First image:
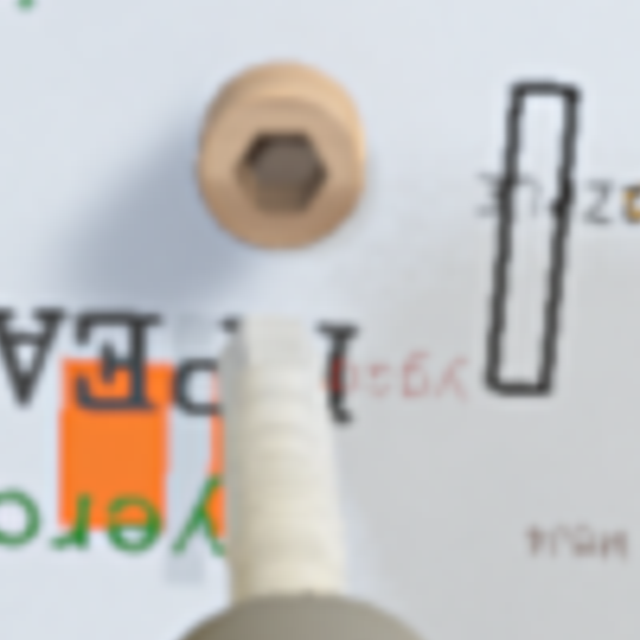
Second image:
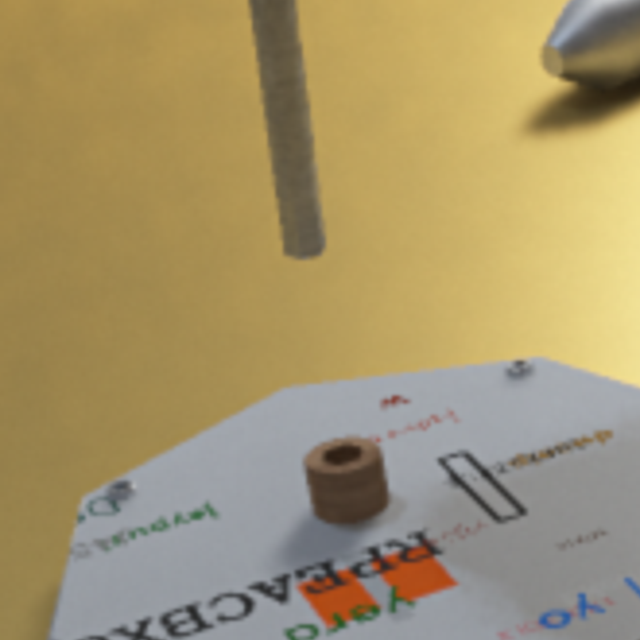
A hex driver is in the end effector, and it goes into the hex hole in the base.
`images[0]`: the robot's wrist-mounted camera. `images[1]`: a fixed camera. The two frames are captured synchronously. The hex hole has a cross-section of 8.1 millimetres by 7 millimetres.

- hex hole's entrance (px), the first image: (280, 172)
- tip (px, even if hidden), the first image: (269, 353)
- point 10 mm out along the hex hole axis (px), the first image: (279, 210)
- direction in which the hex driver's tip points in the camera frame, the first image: [-0.03, -0.55, 0.83]
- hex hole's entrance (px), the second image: (342, 454)
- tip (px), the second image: (305, 252)
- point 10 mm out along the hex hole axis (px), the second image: (332, 401)
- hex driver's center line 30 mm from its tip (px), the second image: (281, 66)
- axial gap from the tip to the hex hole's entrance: 37.1 mm
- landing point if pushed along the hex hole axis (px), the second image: (343, 459)
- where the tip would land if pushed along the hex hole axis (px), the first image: (274, 194)
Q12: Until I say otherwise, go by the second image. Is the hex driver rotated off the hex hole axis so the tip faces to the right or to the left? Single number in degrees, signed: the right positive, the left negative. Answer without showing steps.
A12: -3
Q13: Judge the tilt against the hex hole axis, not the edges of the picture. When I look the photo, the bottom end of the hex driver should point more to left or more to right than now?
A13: right
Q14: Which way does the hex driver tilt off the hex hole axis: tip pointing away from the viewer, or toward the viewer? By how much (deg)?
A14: away, 1°
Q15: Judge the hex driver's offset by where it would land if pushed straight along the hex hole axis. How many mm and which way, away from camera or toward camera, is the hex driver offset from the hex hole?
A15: 1.9 mm toward the camera.
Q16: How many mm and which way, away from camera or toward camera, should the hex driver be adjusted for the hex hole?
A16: 1.9 mm away from the camera.
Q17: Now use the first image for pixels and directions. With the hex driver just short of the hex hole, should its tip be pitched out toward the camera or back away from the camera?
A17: Back away from the camera
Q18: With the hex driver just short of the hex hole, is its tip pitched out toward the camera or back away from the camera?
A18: Out toward the camera
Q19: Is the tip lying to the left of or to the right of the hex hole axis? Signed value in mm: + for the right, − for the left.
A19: -0.5
